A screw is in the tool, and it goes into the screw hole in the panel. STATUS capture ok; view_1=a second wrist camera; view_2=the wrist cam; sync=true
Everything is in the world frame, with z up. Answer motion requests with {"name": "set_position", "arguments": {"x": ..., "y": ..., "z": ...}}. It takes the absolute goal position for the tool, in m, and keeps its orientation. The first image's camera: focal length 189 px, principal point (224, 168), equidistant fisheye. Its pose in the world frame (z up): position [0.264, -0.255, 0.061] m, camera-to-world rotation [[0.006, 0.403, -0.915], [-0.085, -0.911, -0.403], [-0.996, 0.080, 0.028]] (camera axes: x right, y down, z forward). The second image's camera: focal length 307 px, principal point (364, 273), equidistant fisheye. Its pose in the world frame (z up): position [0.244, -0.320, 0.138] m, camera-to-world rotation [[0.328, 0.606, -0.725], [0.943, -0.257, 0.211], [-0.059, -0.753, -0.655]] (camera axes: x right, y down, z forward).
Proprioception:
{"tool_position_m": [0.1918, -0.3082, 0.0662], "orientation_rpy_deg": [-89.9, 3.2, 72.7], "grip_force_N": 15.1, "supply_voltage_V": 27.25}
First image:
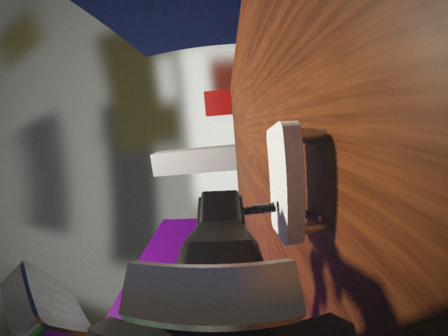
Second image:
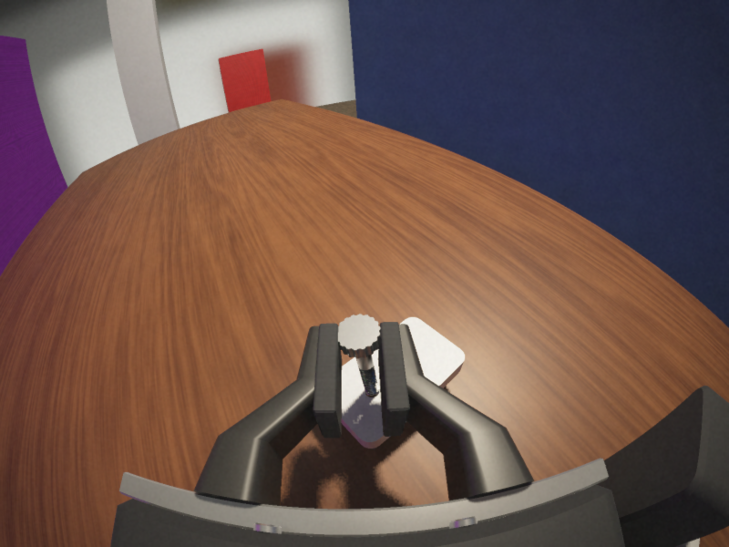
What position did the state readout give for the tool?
[0.1918, -0.3082, 0.0662]

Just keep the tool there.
{"name": "set_position", "arguments": {"x": 0.1918, "y": -0.3082, "z": 0.0662}}
